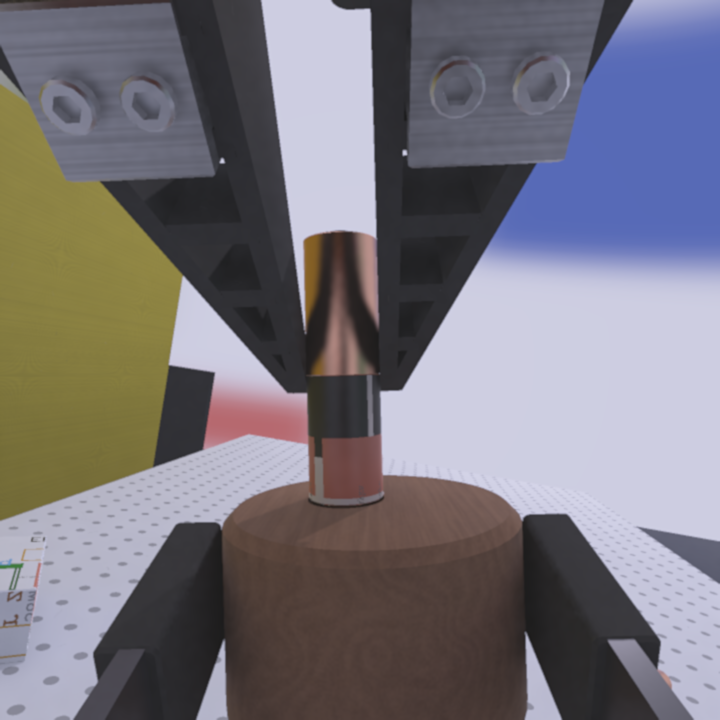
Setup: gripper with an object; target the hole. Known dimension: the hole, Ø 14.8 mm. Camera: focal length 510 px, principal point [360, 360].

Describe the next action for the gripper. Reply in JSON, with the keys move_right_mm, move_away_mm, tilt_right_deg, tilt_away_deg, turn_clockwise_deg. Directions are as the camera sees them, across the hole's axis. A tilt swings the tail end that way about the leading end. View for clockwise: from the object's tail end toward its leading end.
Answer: {"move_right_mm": 0.0, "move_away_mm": -0.1, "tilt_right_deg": 0, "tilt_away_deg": 0, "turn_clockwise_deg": 0}
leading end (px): [346, 497]
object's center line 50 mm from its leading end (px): [339, 239]
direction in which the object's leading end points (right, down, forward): [0.03, 1.00, -0.02]
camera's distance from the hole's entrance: 10.2 cm
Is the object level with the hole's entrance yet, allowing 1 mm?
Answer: yes
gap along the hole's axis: 0.2 mm
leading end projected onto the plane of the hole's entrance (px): [346, 497]
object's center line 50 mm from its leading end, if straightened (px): [339, 239]
